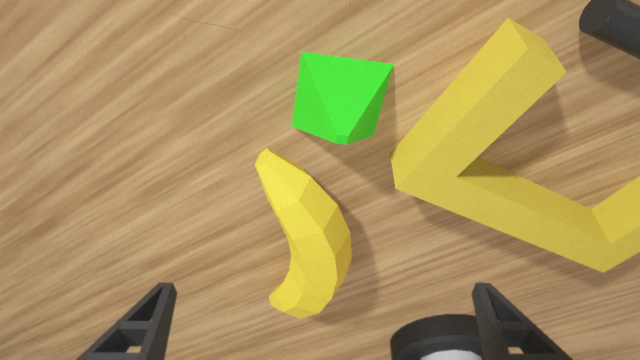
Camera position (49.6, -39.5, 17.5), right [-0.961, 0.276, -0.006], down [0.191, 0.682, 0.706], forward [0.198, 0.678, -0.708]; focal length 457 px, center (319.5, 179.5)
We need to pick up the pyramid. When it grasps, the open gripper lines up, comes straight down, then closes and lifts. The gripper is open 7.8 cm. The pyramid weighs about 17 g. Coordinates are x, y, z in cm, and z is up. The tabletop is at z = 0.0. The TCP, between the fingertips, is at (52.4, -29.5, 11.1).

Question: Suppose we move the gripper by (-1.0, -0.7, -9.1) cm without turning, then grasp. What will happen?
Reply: The fingers miss it, and close on air.

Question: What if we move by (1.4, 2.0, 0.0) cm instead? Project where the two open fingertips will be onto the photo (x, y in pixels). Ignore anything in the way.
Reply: (165, 329) and (427, 330)

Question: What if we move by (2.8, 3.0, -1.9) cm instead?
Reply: (159, 296) and (383, 296)

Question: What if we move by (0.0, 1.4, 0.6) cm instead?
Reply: (196, 332) and (480, 333)

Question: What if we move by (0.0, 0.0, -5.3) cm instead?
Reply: (210, 152) and (437, 152)

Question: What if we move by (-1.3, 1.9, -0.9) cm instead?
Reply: (252, 286) and (514, 286)

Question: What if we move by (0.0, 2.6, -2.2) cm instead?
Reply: (228, 270) and (461, 270)

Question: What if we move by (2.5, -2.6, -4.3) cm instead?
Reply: (92, 129) and (351, 129)

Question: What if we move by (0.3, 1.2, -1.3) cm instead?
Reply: (195, 272) and (454, 272)
